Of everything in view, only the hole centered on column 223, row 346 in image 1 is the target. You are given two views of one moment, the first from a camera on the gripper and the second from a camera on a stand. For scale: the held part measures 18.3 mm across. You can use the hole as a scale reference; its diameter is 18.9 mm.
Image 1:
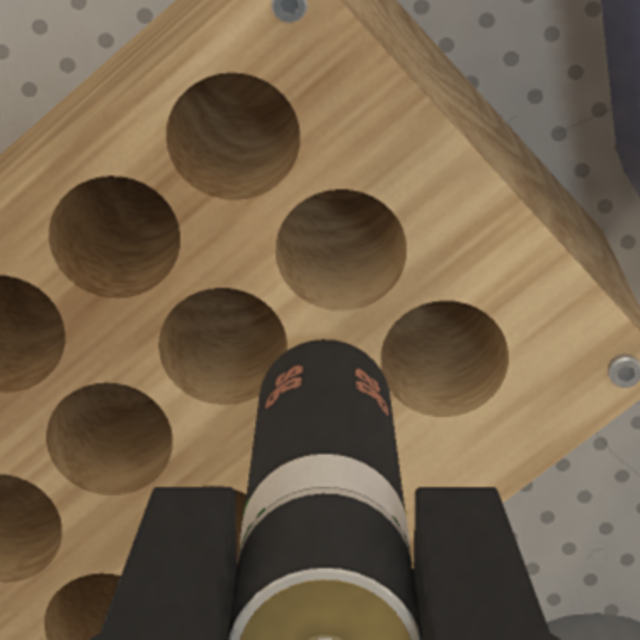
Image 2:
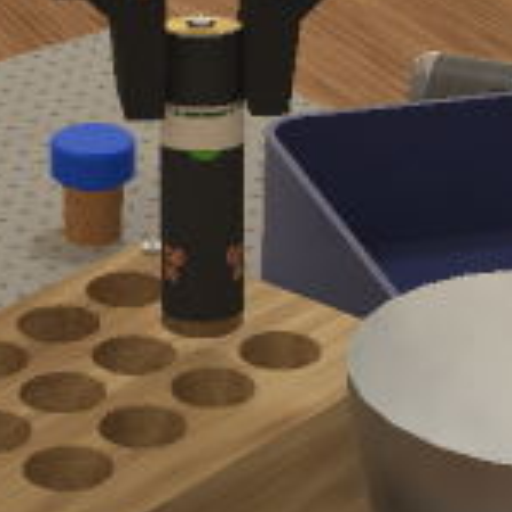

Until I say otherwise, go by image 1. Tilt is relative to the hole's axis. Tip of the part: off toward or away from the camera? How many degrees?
Away, 9°
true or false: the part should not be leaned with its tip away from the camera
true
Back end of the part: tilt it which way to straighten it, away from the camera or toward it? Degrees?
Away from the camera, 9°
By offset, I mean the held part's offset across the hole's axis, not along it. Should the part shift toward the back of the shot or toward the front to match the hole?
Toward the front
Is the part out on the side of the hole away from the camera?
Yes
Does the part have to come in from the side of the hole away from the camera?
Yes
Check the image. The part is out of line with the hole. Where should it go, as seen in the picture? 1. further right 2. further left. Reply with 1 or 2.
2
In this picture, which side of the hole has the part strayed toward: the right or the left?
It has strayed toward the right.
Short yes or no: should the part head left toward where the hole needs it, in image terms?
Yes
